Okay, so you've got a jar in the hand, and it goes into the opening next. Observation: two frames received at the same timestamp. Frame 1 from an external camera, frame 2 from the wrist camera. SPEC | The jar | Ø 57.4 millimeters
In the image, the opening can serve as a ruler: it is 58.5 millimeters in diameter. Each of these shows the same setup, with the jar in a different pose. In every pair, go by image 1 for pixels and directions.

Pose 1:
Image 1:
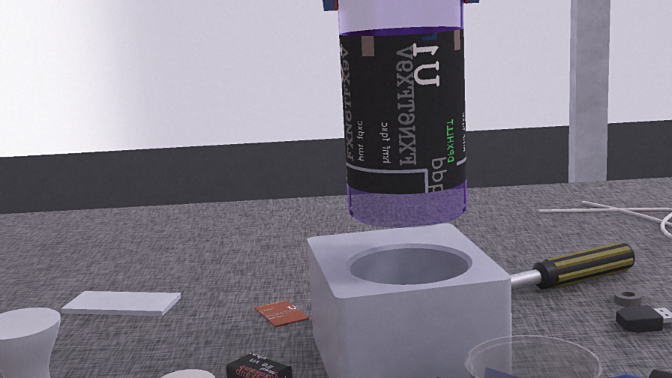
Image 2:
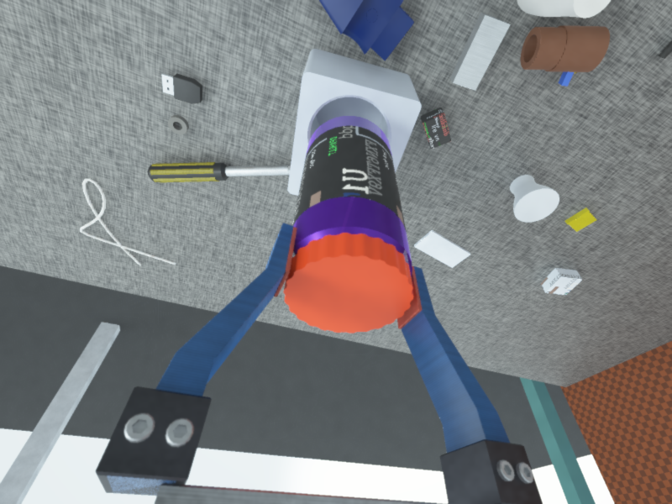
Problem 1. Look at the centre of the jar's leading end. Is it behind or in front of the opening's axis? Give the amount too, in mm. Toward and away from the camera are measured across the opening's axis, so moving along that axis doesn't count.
0.1 mm behind

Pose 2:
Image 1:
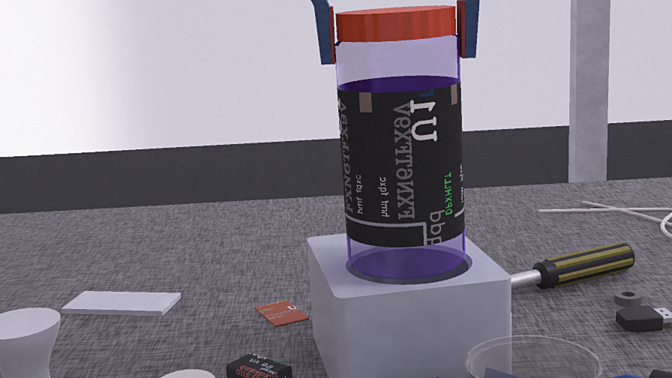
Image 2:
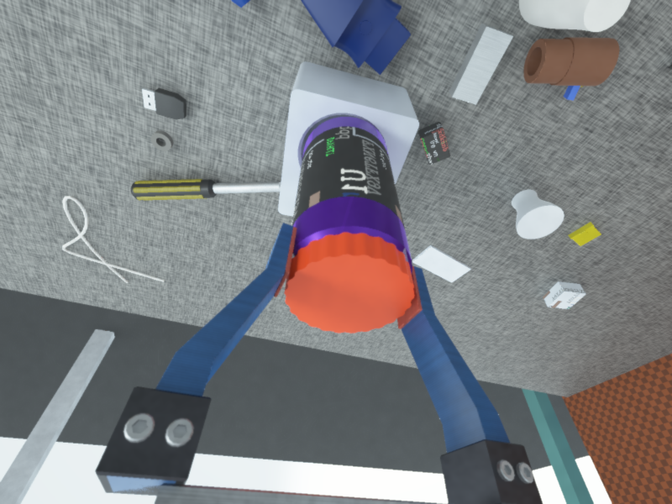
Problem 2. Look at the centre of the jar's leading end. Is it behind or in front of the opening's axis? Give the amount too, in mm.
2.5 mm in front

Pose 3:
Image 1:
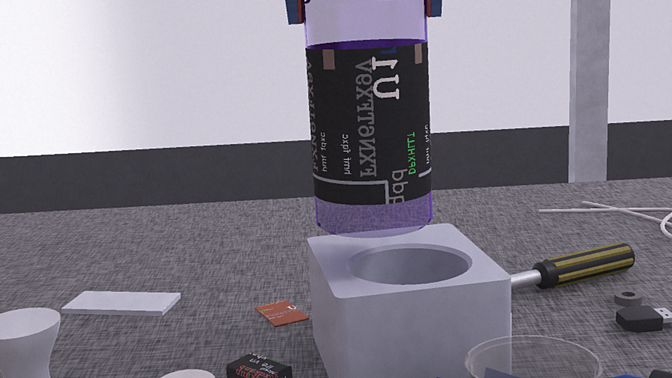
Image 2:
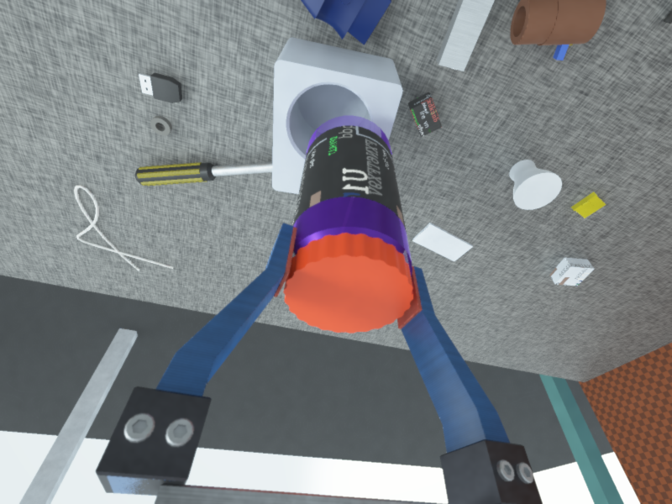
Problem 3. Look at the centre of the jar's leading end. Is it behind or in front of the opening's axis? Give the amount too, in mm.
3.3 mm behind
